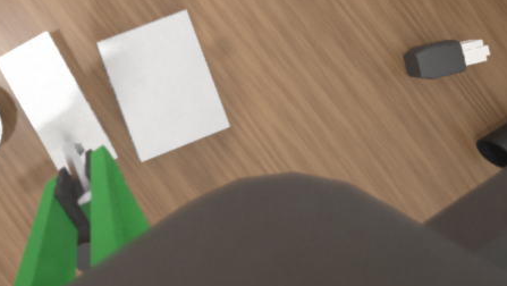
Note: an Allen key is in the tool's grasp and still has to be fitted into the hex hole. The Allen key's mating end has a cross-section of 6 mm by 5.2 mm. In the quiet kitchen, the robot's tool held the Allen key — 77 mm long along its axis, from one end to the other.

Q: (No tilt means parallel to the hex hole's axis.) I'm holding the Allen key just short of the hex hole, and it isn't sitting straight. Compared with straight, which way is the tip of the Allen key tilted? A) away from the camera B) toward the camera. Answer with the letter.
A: A
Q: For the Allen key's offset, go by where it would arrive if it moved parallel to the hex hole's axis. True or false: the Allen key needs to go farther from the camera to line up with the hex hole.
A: True
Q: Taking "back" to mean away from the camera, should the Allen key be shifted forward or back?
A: back
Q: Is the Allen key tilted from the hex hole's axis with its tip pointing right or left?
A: Left
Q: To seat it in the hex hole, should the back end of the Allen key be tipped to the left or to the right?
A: left
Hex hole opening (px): (76, 150)
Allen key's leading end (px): (68, 147)
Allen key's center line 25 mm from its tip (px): (74, 160)
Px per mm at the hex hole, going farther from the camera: 2.2
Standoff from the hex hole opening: 4.0 mm
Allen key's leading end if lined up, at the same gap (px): (77, 153)
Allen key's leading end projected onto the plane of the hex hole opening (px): (68, 144)
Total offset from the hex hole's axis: 4.6 mm
